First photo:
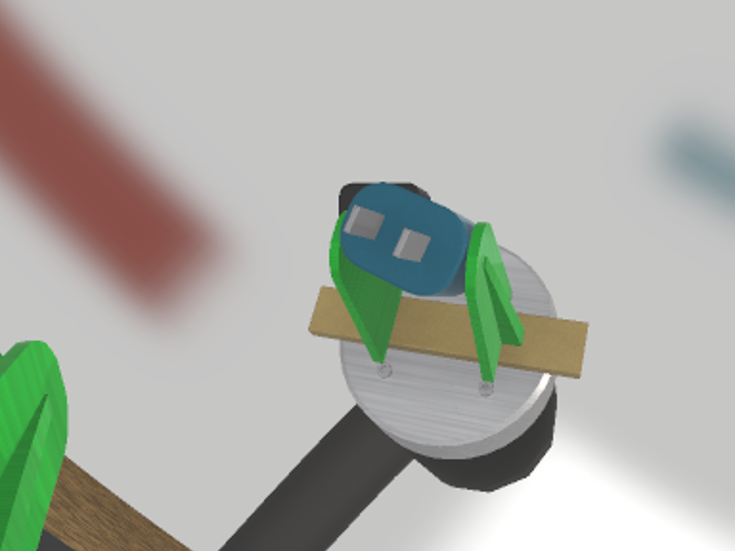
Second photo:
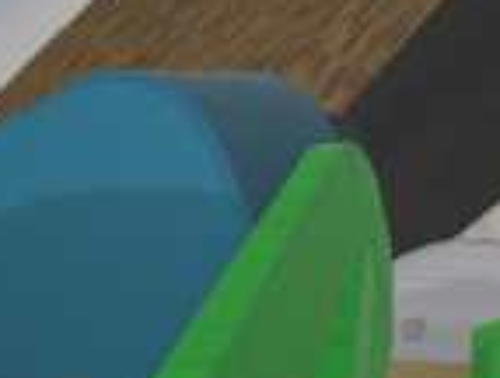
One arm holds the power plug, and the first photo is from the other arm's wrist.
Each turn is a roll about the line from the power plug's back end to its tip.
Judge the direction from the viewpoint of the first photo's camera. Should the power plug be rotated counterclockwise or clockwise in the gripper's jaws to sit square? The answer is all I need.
counterclockwise

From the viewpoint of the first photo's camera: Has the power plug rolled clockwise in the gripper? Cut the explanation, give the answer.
yes

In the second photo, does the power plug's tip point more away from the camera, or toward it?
away

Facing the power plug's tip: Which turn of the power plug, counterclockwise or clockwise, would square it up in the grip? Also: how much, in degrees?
counterclockwise, 19 degrees

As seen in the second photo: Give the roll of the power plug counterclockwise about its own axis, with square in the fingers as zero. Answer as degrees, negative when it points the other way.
19
